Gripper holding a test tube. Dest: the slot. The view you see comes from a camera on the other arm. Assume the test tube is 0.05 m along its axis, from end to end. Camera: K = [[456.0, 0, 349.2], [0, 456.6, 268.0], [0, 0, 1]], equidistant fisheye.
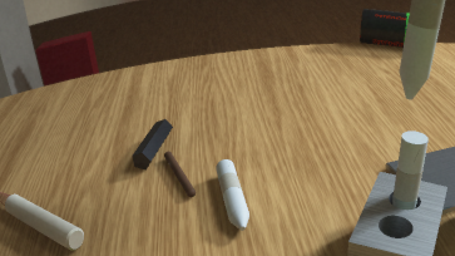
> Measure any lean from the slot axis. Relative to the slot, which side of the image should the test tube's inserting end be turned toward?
Right
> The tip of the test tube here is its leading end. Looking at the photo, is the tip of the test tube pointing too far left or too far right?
It's pointing too far left.
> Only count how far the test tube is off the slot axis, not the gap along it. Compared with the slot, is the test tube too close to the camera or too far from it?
Too far
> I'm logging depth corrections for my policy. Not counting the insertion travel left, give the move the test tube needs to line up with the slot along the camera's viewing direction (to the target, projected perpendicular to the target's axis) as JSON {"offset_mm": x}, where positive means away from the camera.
{"offset_mm": -10.4}
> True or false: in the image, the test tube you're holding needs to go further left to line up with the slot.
False
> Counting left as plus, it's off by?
2.0 mm
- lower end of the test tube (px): (409, 98)
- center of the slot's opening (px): (395, 226)
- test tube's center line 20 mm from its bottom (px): (420, 39)
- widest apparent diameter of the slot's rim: 35 px
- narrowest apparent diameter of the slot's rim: 22 px
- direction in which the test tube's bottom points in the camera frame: [-0.11, 0.69, 0.72]
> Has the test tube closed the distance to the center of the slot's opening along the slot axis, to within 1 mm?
no
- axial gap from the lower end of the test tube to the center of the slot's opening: 44.9 mm
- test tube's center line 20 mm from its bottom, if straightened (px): (417, 39)
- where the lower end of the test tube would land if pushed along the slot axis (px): (393, 208)
